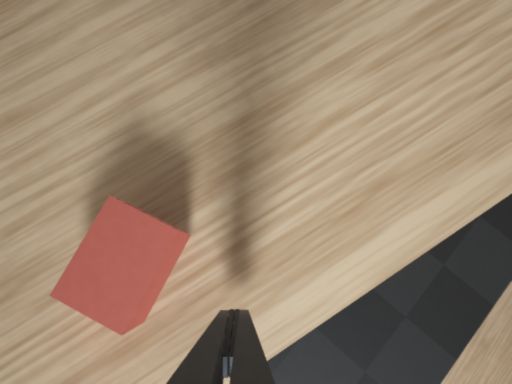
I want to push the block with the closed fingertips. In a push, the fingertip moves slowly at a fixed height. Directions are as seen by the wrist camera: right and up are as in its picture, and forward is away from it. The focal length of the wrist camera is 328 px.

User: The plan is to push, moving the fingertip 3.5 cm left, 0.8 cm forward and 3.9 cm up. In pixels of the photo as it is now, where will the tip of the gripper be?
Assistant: (167, 235)

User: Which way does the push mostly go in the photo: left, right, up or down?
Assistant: up

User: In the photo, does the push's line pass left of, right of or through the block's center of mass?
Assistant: Right of it

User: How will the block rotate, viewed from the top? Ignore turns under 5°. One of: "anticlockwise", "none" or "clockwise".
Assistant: anticlockwise
